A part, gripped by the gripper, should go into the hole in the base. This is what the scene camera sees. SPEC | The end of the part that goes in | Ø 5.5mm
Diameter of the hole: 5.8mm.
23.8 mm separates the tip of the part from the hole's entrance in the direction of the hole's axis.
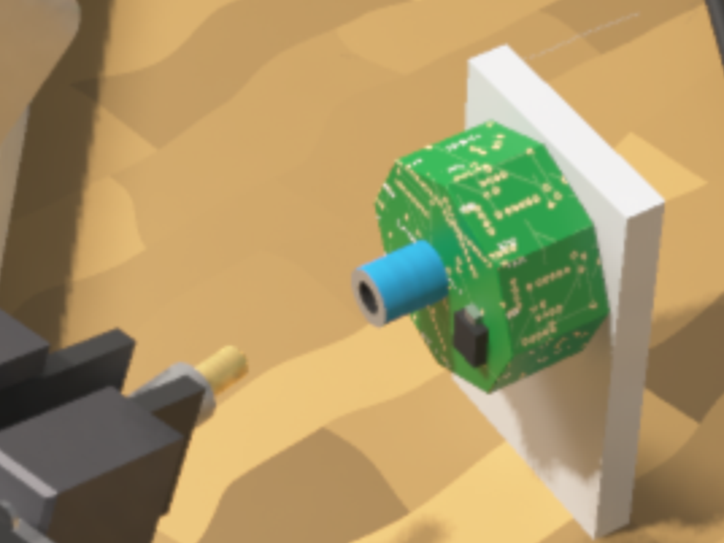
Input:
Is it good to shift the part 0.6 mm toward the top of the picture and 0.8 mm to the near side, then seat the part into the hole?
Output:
No. Swing the part's back end 9 deg toward the top of the picture and 18 deg to the far side, pivoting on its tip. Then make that move, and push it straight in.
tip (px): [238, 359]
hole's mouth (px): [368, 297]
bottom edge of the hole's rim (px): [375, 314]
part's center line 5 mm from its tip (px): [217, 374]
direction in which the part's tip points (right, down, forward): [0.65, -0.35, 0.67]
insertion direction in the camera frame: [0.86, -0.32, 0.40]
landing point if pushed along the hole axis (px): [368, 302]
